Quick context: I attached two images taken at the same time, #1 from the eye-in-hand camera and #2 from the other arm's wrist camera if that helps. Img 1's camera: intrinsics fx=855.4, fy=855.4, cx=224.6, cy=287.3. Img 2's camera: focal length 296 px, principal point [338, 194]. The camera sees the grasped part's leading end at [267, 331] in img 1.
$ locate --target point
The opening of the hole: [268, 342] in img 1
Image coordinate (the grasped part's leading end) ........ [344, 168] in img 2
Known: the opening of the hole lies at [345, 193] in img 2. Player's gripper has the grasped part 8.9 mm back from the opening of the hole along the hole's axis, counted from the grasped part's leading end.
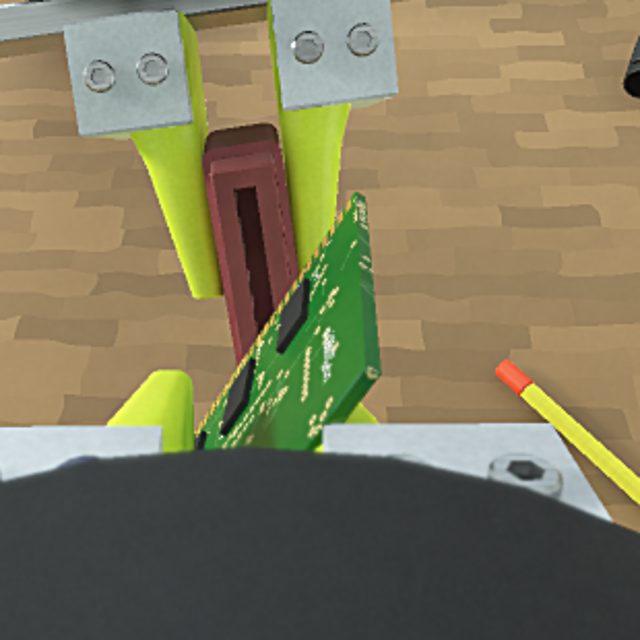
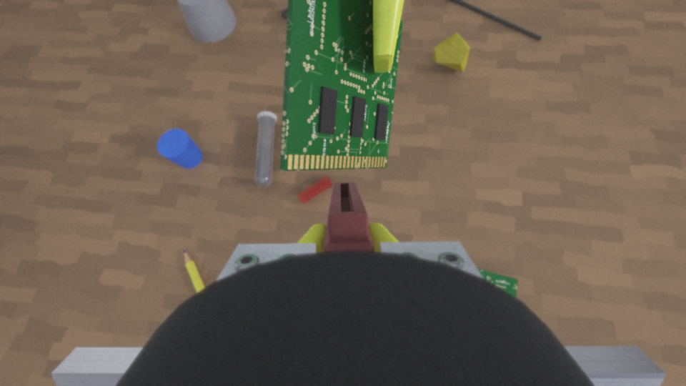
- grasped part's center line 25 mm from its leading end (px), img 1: [251, 421]
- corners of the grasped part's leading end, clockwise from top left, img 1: [353, 193], [363, 199], [194, 449], [185, 445]
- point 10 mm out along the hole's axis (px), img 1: [270, 371]
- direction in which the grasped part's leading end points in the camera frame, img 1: [0.12, -0.39, 0.91]
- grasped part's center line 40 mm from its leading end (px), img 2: [356, 29]
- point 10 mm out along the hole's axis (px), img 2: [345, 163]
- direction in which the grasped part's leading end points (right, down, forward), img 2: [-0.08, 0.98, 0.18]
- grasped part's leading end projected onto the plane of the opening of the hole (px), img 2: [344, 197]
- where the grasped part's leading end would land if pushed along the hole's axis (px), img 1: [265, 307]
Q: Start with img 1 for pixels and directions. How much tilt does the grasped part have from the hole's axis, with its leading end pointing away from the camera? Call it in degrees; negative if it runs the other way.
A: 0
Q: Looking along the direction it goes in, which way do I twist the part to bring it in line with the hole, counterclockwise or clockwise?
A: Twist it 39° counterclockwise.
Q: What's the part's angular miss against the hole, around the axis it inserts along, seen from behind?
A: 39 degrees clockwise
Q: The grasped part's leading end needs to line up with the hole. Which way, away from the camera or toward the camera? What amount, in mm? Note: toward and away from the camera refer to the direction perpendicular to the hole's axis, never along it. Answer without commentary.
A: away, 6.0 mm
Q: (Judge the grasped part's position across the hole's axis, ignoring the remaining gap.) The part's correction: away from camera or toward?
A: Away from the camera.
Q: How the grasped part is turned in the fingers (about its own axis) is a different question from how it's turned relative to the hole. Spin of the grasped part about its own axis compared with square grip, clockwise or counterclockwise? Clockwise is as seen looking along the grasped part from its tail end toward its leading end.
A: clockwise
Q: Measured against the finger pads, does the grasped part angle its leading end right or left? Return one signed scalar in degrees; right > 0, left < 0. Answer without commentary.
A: 6
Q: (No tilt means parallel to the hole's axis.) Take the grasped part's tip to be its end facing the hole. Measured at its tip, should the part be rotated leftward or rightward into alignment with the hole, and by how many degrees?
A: Leftward, 6°
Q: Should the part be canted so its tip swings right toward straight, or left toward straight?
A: Left
